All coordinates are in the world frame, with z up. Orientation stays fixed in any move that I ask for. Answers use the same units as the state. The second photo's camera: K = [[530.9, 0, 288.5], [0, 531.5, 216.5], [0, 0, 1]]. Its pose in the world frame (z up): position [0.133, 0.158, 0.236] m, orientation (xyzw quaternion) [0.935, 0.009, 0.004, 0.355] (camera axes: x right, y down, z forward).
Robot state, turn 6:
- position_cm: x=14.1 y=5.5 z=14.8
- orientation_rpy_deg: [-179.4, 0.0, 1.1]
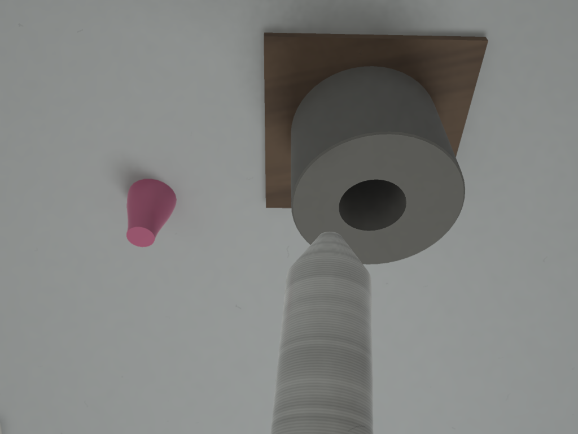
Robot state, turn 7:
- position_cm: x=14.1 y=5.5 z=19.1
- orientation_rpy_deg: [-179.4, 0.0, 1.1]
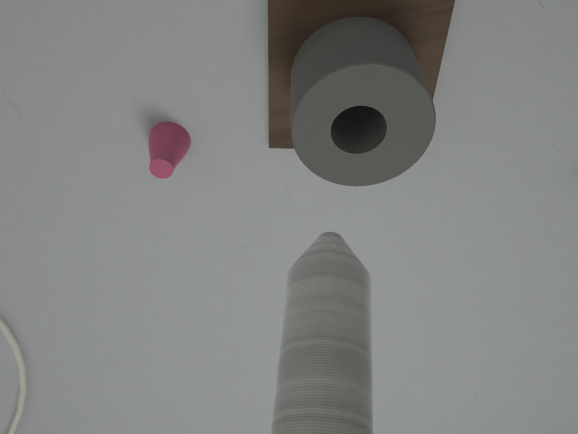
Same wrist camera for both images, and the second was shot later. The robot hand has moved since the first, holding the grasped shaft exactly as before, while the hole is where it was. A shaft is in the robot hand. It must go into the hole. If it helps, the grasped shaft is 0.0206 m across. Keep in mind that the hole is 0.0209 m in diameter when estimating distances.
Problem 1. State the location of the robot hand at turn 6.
x=14.1 y=5.5 z=14.8
